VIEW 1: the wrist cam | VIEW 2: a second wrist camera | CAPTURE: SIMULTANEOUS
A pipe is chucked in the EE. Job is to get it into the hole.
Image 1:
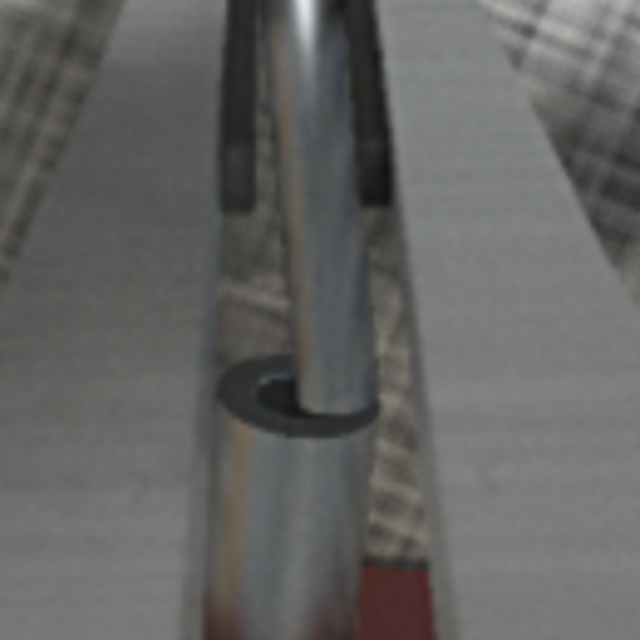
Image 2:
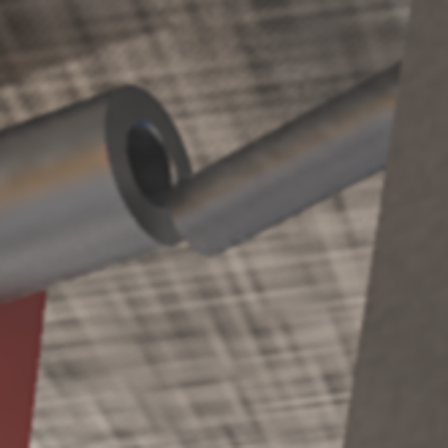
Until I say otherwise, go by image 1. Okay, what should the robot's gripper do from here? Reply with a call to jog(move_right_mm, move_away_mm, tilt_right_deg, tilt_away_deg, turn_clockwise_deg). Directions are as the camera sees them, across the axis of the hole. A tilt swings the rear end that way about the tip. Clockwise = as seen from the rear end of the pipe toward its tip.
jog(-3.2, 4.2, 11, 0, 0)
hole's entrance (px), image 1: (298, 395)
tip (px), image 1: (338, 393)
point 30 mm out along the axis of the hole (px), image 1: (336, 41)
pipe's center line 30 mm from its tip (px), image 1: (304, 26)
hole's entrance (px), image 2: (151, 164)
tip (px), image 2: (198, 217)
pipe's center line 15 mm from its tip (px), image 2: (347, 139)
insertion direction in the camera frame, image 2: [-0.91, 0.32, 0.25]
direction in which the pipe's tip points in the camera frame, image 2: [-0.82, 0.44, 0.37]
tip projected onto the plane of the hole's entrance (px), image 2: (168, 228)
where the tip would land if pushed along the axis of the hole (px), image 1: (334, 426)

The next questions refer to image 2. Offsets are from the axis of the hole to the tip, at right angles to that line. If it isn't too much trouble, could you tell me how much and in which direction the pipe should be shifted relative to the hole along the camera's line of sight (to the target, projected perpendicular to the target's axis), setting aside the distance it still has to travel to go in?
0.8 mm away from the camera
